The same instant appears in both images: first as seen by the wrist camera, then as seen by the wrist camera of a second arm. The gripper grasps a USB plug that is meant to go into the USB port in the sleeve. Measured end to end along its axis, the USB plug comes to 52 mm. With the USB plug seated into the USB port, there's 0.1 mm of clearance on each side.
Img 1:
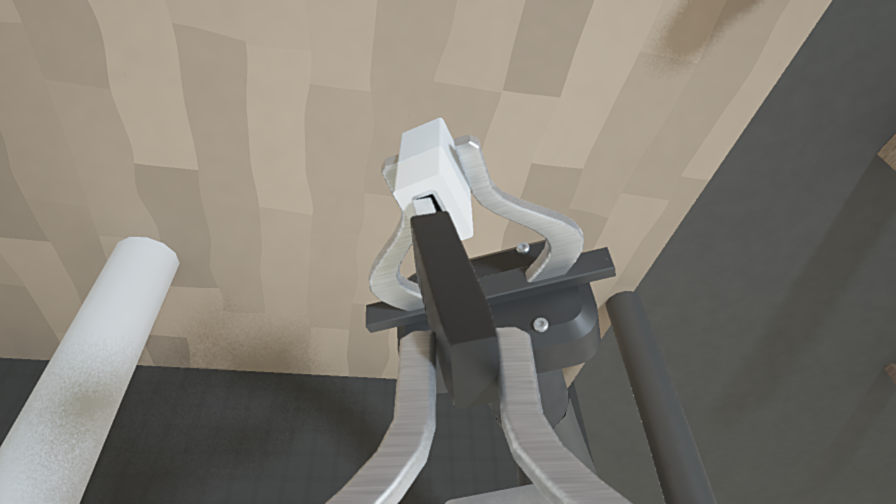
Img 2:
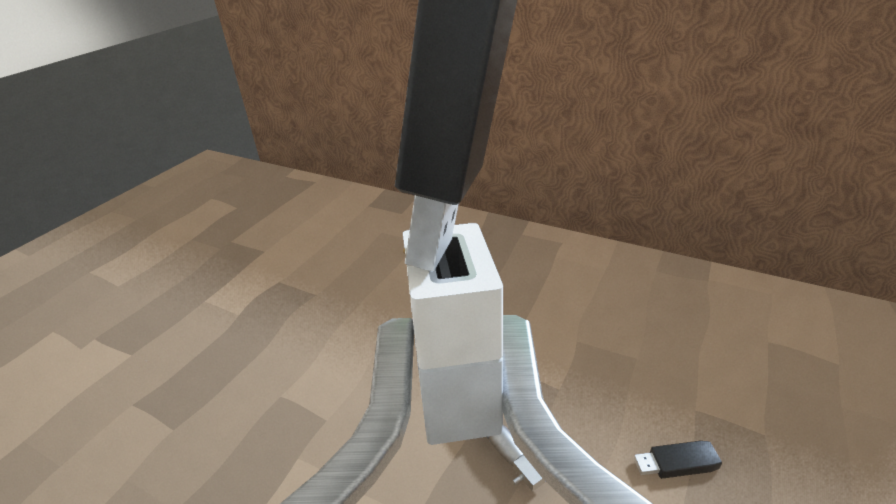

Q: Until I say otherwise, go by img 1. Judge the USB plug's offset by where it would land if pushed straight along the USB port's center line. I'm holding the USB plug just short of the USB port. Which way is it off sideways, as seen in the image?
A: Left.
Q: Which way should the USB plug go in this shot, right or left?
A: It should go right.
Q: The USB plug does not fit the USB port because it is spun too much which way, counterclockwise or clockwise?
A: clockwise
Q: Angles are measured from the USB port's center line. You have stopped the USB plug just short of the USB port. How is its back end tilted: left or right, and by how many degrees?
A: Right, 11°
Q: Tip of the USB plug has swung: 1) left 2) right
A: 1
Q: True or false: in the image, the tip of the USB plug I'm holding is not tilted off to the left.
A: False
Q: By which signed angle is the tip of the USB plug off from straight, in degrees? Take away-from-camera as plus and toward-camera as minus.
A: +7°
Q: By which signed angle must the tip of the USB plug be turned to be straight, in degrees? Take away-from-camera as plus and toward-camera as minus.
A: -7°
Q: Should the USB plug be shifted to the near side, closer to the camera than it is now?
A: Yes
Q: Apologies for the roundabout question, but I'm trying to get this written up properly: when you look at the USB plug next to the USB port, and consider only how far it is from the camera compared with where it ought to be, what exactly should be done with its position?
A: Move it closer to the camera
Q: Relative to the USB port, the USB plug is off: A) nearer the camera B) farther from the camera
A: B
